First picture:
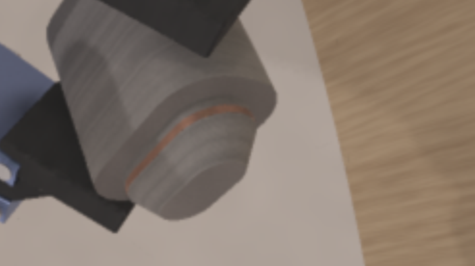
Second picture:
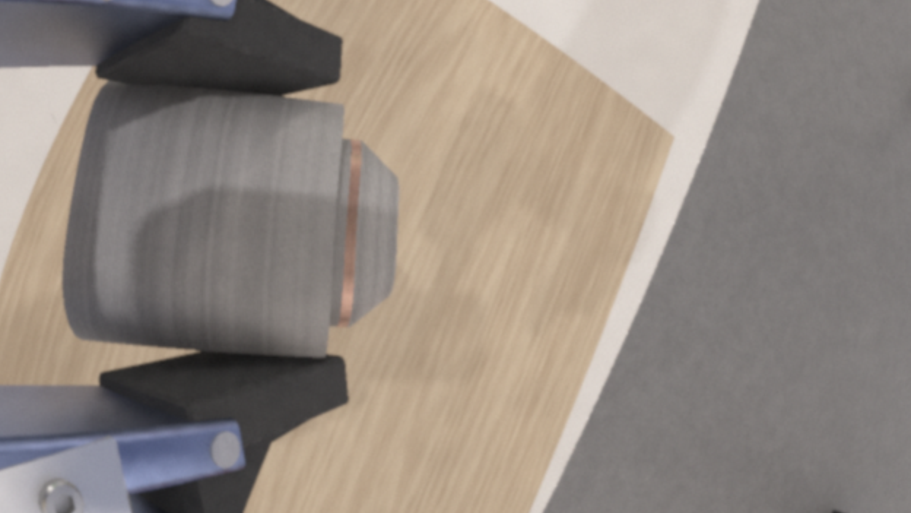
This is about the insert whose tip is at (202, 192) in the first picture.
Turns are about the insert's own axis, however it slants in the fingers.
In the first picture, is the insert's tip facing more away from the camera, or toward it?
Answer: toward
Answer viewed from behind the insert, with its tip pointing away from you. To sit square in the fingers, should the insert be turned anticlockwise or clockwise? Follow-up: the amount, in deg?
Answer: clockwise, 11°
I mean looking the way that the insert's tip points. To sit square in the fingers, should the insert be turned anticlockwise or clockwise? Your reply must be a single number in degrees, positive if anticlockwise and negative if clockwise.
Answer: -11
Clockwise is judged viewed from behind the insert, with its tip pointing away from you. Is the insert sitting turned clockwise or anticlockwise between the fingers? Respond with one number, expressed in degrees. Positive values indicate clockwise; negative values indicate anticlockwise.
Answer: -11
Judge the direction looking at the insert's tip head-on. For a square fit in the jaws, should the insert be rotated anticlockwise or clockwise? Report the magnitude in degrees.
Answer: anticlockwise, 11°
